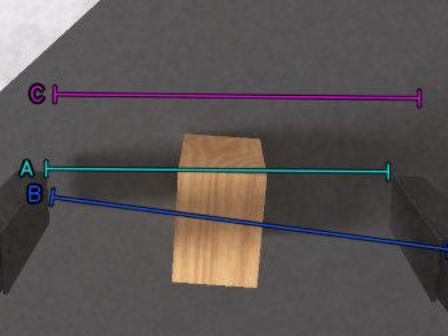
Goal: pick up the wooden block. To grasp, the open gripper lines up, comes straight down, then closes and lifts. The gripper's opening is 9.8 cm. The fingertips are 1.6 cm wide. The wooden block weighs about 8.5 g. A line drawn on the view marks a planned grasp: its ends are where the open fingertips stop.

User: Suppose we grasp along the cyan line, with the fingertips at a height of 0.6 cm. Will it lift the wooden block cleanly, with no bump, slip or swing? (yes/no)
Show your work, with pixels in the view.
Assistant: Open fingertips: (46, 168) and (388, 171)
Way in: clear.
The fingers overlap it by 1.3 cm from their tips.
Width at the pads: 2.2 cm
Once gripped, the pads press on it head-on.
Weight: about 8.5 g
Center of mass: (218, 206), 1.1 cm horizontally from the middle of where it's gripped
The pads can hold that.
Answer: yes
